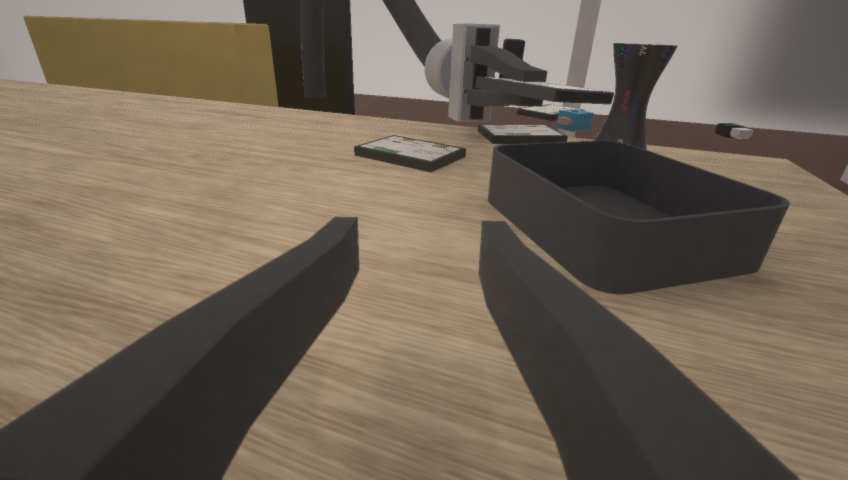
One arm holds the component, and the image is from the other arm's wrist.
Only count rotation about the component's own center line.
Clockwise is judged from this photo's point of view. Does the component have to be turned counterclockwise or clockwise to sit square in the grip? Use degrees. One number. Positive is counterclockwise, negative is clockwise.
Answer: +4.4
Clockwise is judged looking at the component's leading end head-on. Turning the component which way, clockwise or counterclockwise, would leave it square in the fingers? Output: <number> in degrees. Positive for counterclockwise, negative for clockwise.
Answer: +4.4
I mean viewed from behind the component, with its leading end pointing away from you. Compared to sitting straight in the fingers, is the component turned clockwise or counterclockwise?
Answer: counterclockwise
